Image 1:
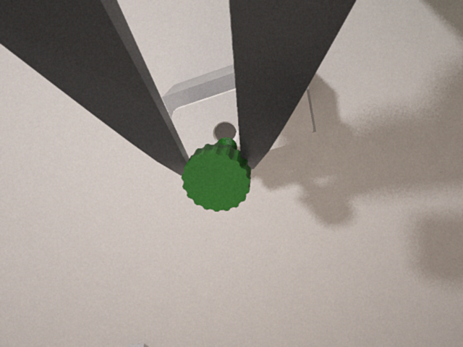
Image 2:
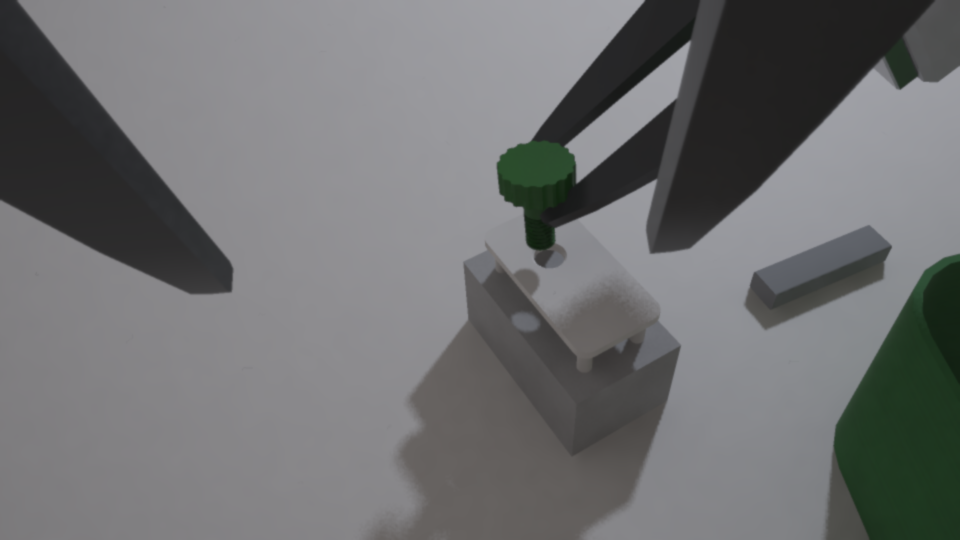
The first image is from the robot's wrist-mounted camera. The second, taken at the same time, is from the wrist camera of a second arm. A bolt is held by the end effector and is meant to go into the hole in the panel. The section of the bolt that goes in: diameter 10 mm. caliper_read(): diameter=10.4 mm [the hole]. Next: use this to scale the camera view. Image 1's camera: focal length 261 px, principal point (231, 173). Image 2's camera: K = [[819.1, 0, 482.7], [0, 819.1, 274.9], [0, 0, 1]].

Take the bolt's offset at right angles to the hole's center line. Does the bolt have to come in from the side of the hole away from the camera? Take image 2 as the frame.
No

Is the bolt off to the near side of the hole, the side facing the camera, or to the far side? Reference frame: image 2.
near

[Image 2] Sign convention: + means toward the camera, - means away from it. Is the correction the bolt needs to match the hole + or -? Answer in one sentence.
The correction is -.

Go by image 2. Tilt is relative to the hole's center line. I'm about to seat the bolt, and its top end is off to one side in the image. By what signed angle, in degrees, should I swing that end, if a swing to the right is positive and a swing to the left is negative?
4°

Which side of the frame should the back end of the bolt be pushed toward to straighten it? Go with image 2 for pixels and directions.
Right

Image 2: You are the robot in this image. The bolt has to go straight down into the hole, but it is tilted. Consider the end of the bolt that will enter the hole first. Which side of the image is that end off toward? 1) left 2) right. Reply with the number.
2

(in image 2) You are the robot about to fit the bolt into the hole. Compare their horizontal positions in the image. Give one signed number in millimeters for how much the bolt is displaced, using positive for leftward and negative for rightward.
+3 mm

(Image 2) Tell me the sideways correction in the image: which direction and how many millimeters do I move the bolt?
Right, 3 mm

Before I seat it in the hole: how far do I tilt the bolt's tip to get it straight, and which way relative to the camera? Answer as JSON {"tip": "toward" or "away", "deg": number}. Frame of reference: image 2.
{"tip": "away", "deg": 6}

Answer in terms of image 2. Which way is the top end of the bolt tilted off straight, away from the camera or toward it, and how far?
Away from the camera, 6 degrees

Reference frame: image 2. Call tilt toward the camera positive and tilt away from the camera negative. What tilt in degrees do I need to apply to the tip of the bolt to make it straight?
-6°
